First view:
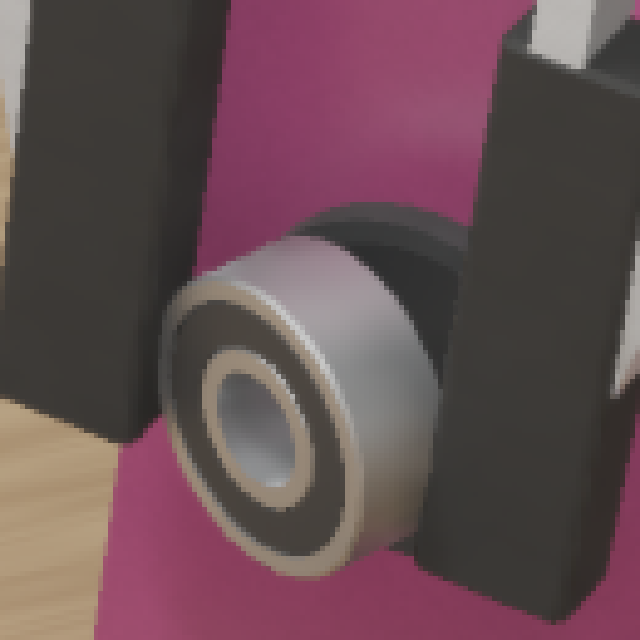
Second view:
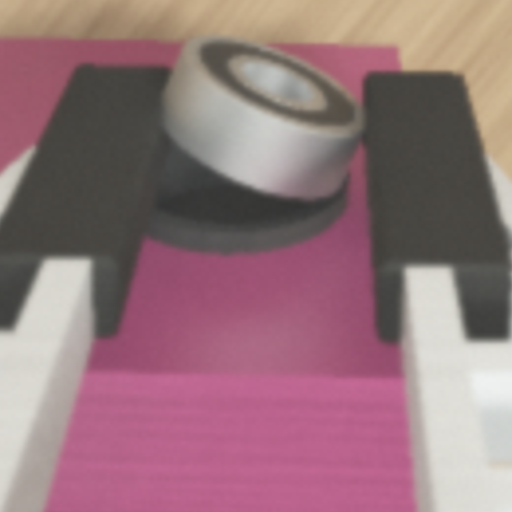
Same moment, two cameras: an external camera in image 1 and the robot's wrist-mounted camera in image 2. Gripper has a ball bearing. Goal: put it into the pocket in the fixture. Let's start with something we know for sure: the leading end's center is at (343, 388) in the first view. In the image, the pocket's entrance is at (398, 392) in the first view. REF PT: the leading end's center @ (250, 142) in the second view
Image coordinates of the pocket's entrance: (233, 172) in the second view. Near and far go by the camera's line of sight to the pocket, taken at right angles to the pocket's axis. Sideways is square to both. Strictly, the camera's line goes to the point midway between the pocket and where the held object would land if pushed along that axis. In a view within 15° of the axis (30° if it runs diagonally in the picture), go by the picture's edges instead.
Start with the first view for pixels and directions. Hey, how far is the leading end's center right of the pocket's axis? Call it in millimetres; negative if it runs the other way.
-2.7
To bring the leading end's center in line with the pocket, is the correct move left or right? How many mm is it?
right, 2.7 mm
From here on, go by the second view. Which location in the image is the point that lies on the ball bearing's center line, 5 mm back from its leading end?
(269, 99)
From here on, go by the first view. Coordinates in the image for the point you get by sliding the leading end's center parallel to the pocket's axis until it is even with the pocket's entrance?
(376, 353)
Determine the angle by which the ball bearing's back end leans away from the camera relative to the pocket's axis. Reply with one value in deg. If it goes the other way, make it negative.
14
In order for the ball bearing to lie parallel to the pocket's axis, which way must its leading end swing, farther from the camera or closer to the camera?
farther
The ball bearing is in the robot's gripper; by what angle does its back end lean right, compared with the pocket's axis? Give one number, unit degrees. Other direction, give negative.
-18
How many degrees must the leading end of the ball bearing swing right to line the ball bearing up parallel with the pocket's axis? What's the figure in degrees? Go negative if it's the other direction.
-18
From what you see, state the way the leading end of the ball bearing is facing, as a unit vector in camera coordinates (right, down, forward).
[0.82, -0.42, 0.40]
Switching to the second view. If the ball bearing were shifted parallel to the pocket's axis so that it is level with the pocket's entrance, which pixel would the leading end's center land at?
(250, 183)
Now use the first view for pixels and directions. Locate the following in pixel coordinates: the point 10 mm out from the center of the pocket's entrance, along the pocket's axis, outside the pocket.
(326, 469)
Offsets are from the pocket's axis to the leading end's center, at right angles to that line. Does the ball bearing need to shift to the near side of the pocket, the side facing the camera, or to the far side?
far
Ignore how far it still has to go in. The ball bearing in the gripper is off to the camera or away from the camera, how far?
To the camera, 1.1 mm.
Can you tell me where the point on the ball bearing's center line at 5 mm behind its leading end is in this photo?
(281, 417)
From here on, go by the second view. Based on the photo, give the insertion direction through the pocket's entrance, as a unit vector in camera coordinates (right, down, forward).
[-0.02, 0.95, 0.30]
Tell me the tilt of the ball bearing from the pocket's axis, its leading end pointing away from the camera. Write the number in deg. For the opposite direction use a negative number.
-3
